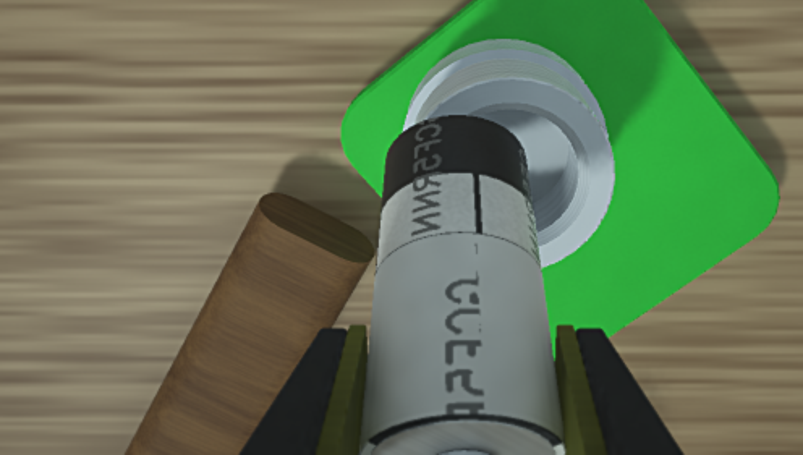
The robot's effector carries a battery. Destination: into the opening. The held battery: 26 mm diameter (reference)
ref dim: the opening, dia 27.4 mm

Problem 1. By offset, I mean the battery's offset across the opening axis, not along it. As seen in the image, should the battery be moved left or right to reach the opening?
Right
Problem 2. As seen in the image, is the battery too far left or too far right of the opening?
Too far left
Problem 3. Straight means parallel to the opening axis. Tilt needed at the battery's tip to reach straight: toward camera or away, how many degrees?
Away, 25°
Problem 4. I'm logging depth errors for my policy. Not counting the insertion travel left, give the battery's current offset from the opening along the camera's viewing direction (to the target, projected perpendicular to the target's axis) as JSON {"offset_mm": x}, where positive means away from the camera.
{"offset_mm": -6}
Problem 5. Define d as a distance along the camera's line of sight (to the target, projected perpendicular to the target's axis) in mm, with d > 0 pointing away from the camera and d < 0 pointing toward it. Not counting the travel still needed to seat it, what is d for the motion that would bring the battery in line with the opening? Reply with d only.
6
